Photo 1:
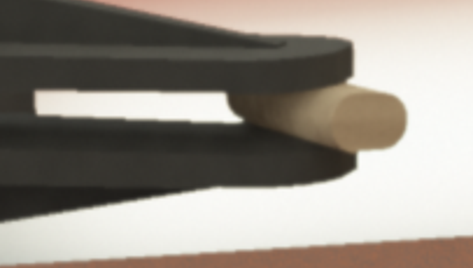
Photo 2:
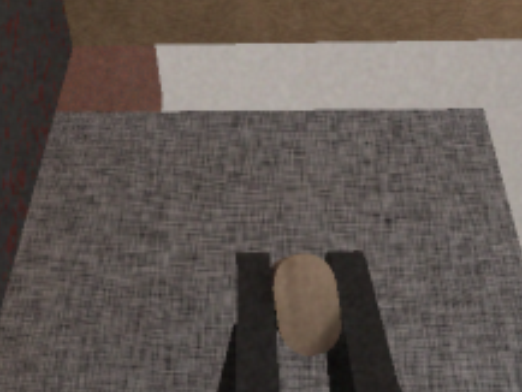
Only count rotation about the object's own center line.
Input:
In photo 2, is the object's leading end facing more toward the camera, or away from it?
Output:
away
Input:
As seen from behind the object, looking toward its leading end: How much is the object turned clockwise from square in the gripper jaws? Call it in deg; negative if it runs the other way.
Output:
-5
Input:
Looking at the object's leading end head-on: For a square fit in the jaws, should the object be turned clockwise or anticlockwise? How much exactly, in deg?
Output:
5 degrees anticlockwise
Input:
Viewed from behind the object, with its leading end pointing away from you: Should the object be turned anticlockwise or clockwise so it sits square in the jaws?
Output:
clockwise
